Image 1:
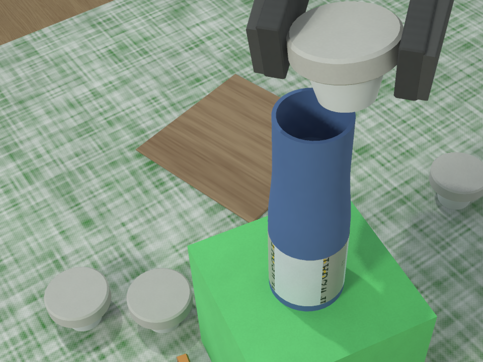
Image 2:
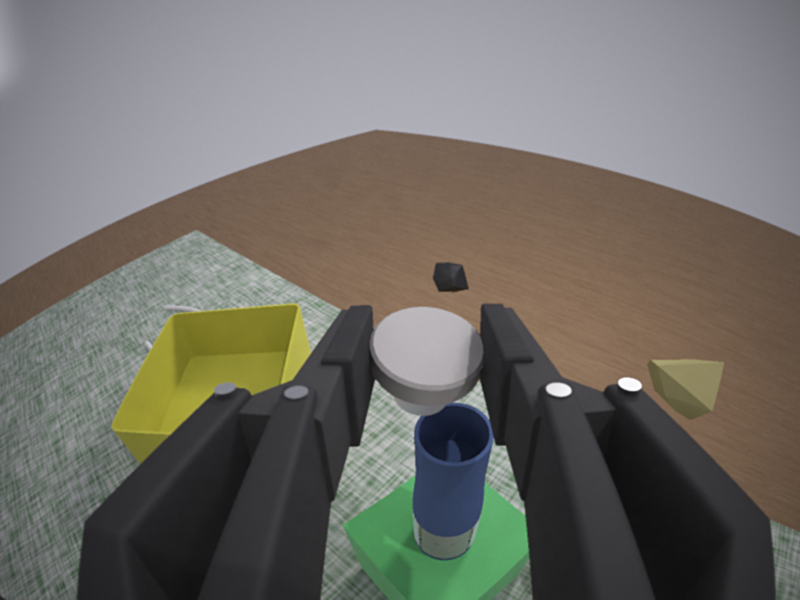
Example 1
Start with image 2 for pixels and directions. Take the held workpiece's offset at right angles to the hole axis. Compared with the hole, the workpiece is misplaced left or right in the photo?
Left
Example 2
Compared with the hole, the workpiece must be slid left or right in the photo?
Right
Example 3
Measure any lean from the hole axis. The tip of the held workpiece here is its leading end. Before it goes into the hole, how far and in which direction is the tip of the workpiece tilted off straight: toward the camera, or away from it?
3° away from the camera
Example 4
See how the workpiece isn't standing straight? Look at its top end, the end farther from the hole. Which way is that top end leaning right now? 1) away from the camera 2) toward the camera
2
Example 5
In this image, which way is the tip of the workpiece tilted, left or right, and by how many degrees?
Left, 7 degrees
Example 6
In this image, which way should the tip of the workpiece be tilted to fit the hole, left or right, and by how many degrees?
Right, 7 degrees
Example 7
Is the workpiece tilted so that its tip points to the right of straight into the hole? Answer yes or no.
no
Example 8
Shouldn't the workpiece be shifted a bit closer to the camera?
Yes
